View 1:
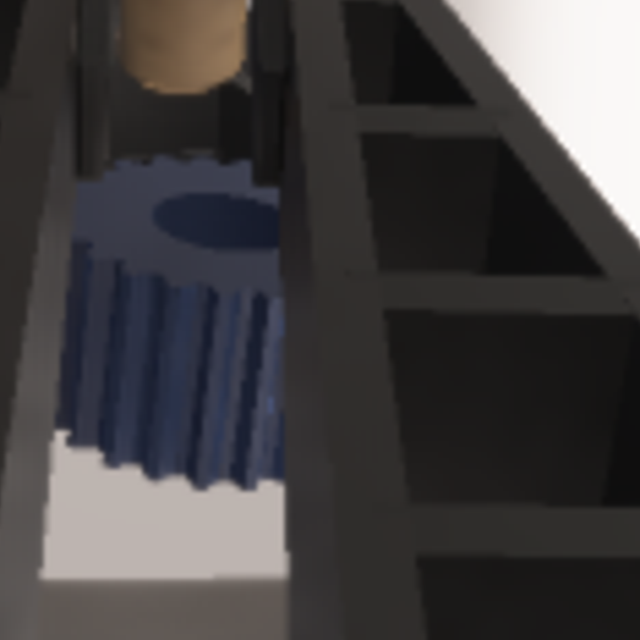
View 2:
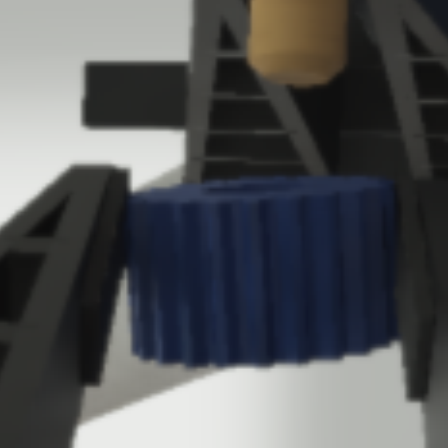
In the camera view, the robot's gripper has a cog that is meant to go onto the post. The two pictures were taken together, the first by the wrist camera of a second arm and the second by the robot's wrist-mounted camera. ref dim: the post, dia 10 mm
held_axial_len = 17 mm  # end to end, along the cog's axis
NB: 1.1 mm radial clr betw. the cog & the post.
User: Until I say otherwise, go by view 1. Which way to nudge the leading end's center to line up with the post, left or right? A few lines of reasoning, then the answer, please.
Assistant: Leading end at (225, 221), post at (179, 71)
Gap along the axis ≈ 10.9 mm
Pushed straight on, it lands at (232, 109)
Its miss has a component of 54.9 px right
Scale that way ≈ 12.54 px/mm
Offset = 54.9 / 12.54 = 4.4 mm
=> Left
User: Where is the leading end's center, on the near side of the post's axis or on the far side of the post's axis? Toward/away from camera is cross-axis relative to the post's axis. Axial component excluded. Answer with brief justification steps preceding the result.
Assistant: View 1: leading end at (225, 221), post at (179, 71)
View 2: leading end at (257, 188), post at (296, 78)
Let g be the gap along the axis, d the offset away from view 1's camera, and s the offset to the right in view 1
s ≈ 4.4 mm
In view 1 it looks 11.9 mm out along the axis: 0.84 g - 0.54 d + 0.01 s = 11.9
In view 2 it looks 11.9 mm out along the axis: 0.98 g - 0.22 d + 0.03 s = 11.9
Solving: g = 10.9 mm, d = -5.0 mm
=> Near side
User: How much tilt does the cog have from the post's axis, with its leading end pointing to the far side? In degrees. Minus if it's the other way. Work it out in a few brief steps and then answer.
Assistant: Leading end at (225, 221)
10 mm back along its center line: (211, 332)
If it were straight, that would be at (219, 317)
The difference has a component of 18.6 px to the near side
At about 7.58 px/mm, that's 18.6 / 7.58 = 2.5 mm
Its tail end leans asin(2.5 / 10) = 14° that way, so its leading end points to the far side
=> 14
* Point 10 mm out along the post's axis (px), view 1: (174, 173)
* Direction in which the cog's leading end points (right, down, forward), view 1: [0.11, -0.95, -0.30]
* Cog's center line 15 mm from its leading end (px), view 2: (265, 326)
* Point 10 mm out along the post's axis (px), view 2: (292, 172)
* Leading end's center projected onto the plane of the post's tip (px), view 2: (262, 88)
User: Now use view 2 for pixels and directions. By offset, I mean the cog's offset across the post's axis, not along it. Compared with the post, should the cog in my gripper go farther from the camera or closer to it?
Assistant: It should go closer to the camera.
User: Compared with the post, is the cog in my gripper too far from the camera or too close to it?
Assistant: It's too far from the camera.
